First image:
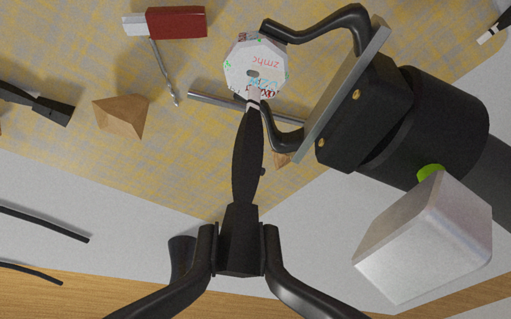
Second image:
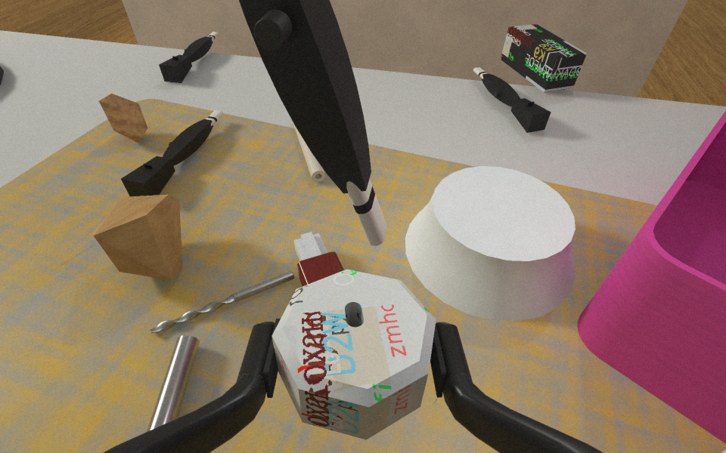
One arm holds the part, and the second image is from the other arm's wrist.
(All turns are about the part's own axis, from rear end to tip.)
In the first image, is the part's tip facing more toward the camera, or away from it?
Away
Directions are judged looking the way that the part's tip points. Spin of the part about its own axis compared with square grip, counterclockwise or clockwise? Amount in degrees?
Clockwise, 30°
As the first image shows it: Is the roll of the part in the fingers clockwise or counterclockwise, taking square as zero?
Clockwise
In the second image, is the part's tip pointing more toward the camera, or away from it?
Away
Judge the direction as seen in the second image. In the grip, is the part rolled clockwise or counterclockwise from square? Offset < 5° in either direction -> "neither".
Clockwise
